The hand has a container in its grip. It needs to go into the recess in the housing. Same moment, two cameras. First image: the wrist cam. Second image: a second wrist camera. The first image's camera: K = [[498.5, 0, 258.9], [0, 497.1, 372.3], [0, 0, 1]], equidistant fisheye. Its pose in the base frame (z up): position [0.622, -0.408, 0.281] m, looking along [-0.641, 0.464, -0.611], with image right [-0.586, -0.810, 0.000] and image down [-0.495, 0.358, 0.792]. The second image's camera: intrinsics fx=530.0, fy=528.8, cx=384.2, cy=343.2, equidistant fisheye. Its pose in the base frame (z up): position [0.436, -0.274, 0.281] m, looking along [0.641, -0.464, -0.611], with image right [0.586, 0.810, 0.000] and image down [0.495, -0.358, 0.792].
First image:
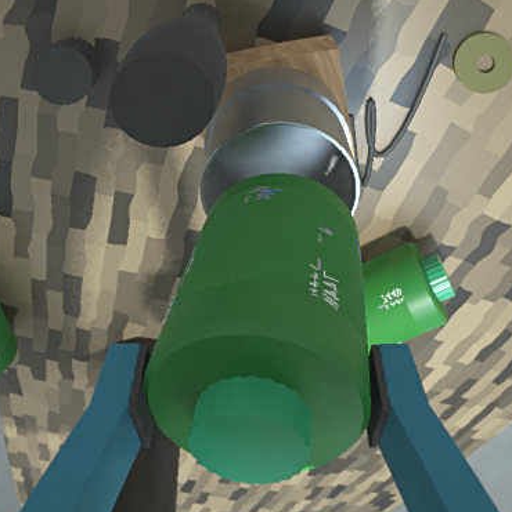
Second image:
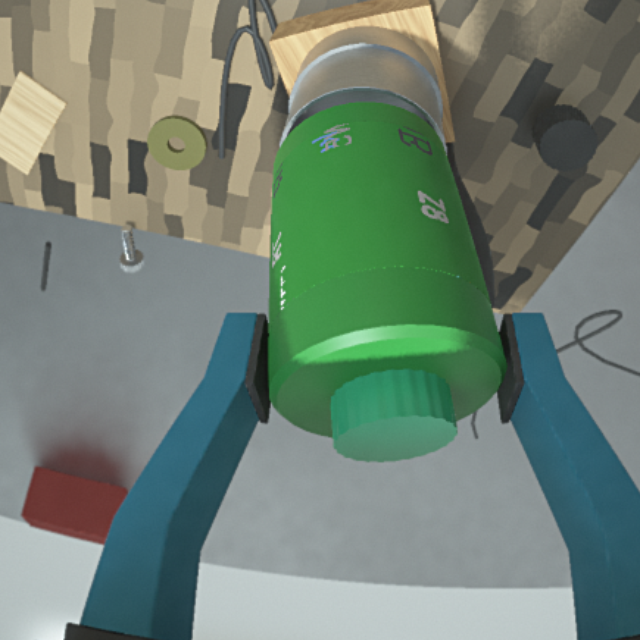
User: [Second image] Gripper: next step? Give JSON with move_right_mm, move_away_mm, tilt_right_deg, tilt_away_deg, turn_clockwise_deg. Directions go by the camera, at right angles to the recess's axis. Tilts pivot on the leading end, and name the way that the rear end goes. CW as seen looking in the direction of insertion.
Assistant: {"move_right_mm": 0.6, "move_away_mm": 9.7, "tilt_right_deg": -7, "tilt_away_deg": -6, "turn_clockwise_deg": 0}
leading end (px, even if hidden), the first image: [281, 241]
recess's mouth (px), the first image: [280, 194]
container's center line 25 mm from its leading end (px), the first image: [275, 277]
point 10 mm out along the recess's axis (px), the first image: [281, 207]
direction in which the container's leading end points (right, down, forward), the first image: [0.11, -0.72, 0.69]
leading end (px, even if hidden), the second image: [360, 171]
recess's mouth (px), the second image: [362, 162]
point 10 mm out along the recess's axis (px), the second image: [361, 176]
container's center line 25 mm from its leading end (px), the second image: [366, 219]
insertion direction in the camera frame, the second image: [0.00, -0.79, 0.61]
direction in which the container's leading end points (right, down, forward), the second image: [-0.11, -0.85, 0.52]
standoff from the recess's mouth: 20.8 mm
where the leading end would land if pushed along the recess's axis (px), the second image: [362, 142]
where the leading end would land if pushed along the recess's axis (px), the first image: [279, 213]
